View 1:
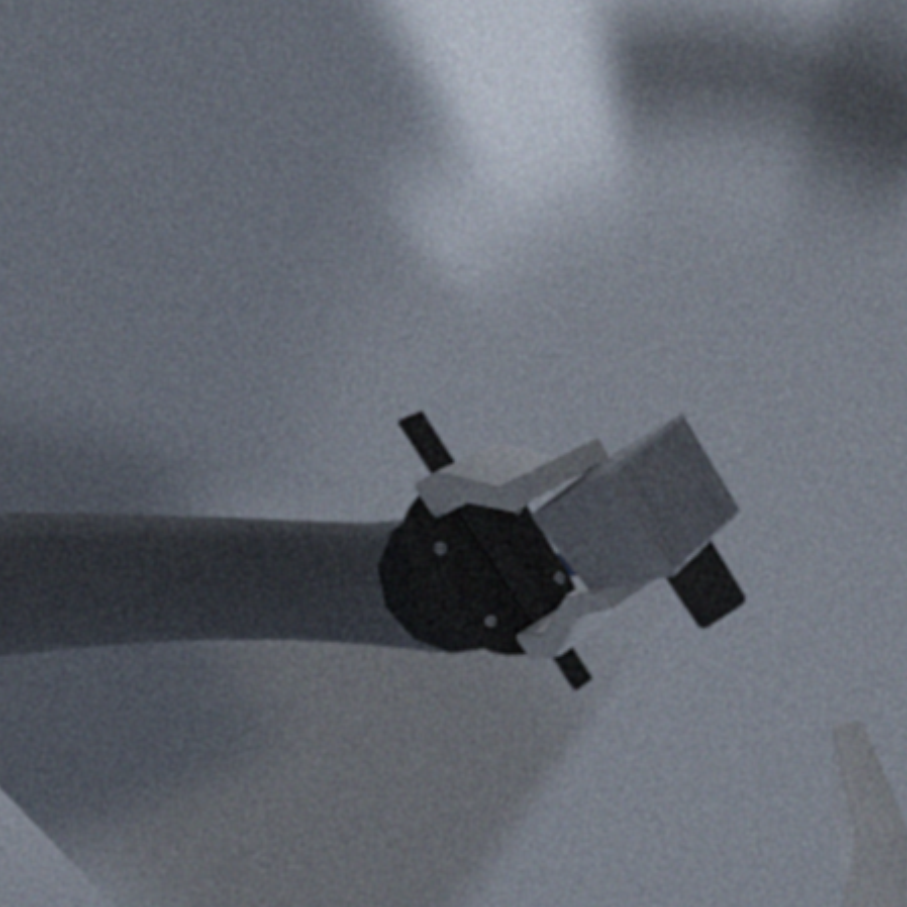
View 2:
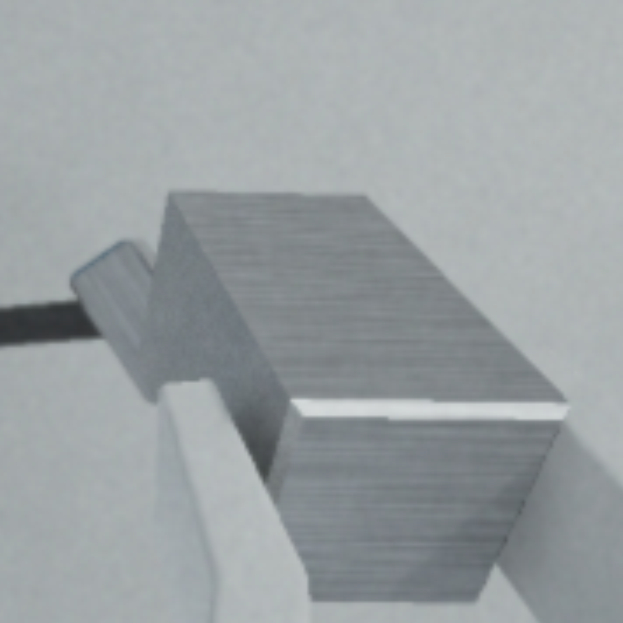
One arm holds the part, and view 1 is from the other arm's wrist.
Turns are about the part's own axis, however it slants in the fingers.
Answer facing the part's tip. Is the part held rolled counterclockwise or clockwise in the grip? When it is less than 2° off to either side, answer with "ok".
Counterclockwise
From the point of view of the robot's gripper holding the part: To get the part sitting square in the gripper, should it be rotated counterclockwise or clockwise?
Counterclockwise
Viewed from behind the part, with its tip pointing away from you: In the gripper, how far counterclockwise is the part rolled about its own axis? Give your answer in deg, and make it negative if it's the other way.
-8
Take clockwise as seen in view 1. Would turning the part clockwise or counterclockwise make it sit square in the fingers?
Clockwise
